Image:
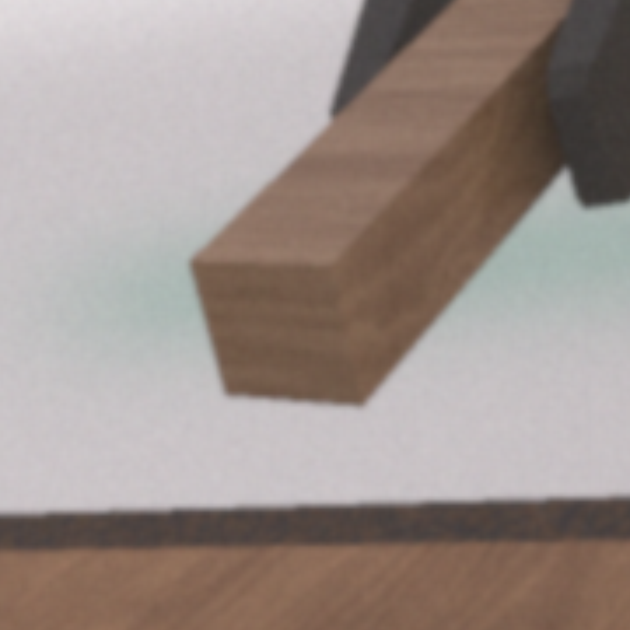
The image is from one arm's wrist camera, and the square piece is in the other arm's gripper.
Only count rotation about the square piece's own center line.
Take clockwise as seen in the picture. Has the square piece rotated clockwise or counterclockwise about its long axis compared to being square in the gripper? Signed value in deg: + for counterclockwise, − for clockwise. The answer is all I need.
-5

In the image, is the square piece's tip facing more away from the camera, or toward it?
Toward
